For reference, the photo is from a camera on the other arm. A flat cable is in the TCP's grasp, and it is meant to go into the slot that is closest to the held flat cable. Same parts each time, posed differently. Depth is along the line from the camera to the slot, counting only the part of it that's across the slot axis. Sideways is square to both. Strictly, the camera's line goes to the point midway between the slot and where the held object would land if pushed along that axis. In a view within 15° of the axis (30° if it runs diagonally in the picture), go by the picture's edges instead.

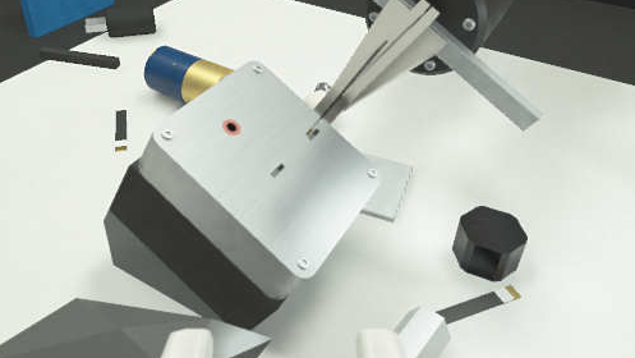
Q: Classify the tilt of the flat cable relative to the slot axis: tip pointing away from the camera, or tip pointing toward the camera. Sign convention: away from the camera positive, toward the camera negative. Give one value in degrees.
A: 0

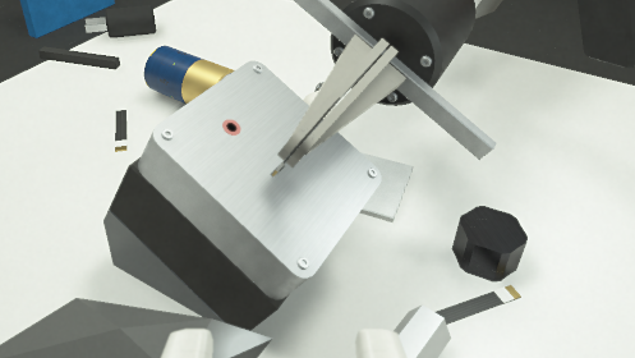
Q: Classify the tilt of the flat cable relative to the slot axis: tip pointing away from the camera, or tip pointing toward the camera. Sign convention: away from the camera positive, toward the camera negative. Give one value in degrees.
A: 2

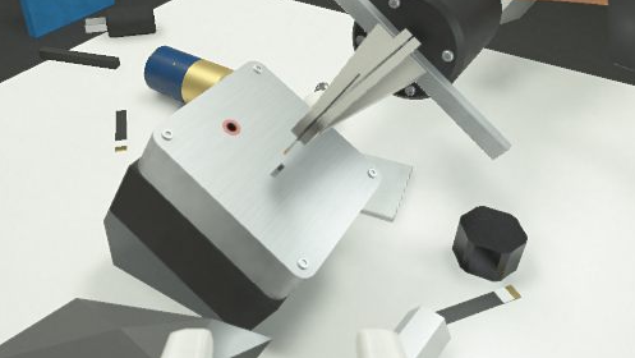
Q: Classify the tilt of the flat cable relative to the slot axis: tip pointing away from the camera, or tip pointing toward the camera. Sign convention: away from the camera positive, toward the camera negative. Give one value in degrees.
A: 0

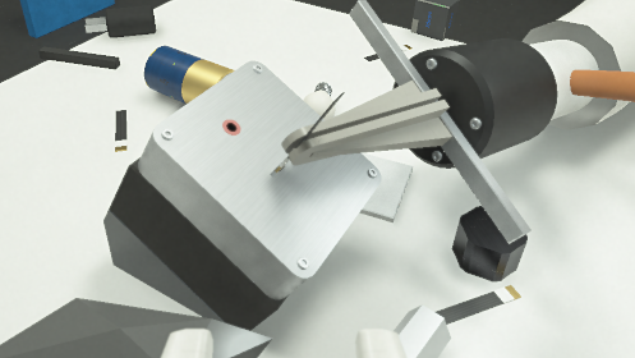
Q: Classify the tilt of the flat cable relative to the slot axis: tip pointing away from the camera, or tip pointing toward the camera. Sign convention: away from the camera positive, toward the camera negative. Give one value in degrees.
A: 0

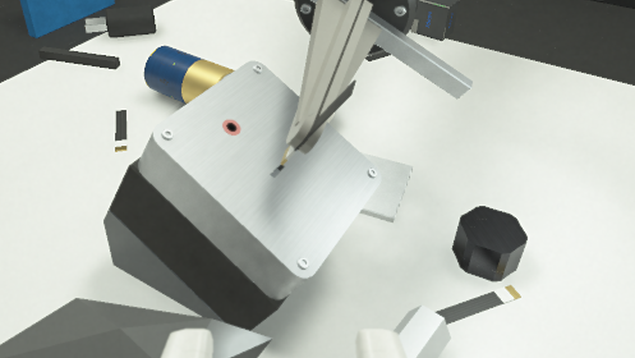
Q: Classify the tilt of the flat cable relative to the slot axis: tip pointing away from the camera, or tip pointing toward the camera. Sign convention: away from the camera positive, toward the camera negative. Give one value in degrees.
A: 1
